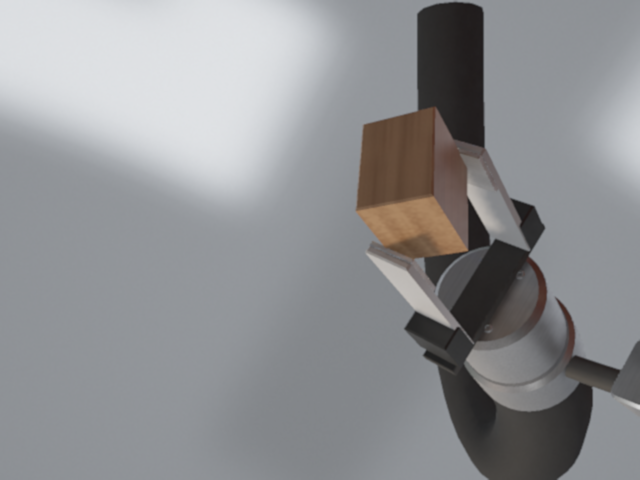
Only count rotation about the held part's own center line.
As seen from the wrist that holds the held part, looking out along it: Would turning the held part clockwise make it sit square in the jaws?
No

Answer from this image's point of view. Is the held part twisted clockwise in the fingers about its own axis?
No

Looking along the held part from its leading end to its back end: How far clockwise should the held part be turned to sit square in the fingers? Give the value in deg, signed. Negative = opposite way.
32
